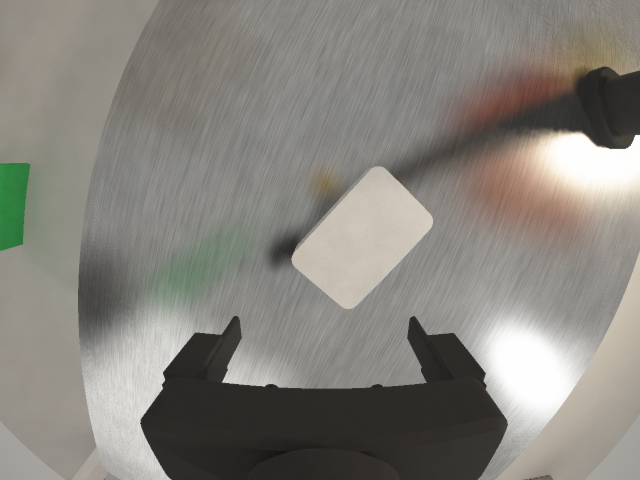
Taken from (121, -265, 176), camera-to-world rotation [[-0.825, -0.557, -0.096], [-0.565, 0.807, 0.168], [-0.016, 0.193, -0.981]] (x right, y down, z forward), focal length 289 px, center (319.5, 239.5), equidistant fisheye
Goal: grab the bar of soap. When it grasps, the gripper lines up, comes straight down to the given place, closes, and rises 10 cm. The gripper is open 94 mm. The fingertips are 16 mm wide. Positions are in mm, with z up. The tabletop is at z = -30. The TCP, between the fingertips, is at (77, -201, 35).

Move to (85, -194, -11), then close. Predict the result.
A finger catches its edge, and pushes it aside.

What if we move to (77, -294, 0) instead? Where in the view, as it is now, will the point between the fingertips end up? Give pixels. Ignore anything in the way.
(409, 187)

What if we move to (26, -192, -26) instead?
(371, 331)

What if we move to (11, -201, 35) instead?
(410, 378)

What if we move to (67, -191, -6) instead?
(328, 318)

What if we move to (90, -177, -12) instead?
(290, 312)

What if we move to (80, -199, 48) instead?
(318, 341)
